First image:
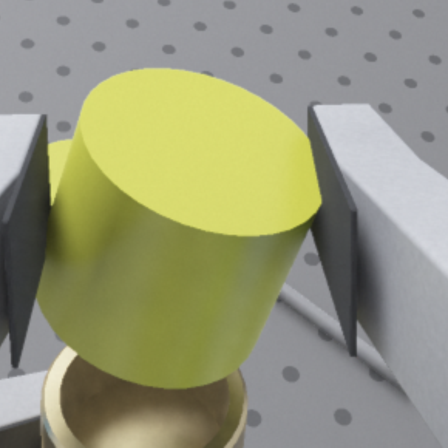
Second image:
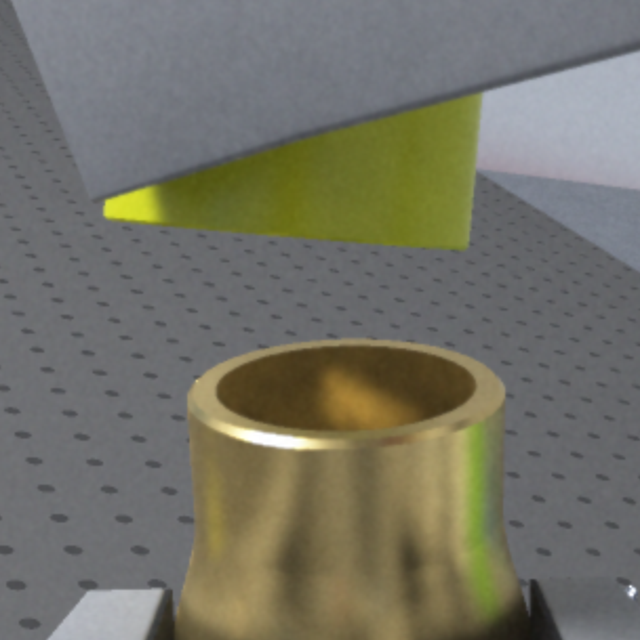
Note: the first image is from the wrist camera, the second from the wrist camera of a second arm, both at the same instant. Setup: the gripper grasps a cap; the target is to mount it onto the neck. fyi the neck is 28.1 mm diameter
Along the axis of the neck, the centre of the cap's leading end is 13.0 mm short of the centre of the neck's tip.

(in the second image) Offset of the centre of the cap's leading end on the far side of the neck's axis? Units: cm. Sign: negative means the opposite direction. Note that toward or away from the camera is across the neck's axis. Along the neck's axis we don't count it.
0.3
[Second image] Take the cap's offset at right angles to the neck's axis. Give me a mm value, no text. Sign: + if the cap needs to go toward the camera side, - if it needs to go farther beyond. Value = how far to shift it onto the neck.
3
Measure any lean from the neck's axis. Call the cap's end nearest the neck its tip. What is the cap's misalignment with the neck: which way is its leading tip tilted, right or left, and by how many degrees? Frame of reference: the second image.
Left, 6.4 degrees
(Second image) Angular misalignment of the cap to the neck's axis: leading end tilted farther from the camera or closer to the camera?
closer
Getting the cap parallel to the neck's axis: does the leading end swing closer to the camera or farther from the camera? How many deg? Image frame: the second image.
farther, 12.8 degrees
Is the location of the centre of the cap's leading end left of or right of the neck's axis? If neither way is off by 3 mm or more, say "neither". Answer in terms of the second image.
left
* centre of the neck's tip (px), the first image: x=144, y=392
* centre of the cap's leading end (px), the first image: x=147, y=293
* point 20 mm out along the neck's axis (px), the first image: x=148, y=283
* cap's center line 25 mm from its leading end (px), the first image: x=203, y=148
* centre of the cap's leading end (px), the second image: x=287, y=235
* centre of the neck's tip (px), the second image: x=345, y=384
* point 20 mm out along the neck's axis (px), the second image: x=340, y=158
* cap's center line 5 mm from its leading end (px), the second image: x=292, y=176
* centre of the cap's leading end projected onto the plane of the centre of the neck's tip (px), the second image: x=293, y=376
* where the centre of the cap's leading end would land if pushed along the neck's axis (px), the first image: x=145, y=360
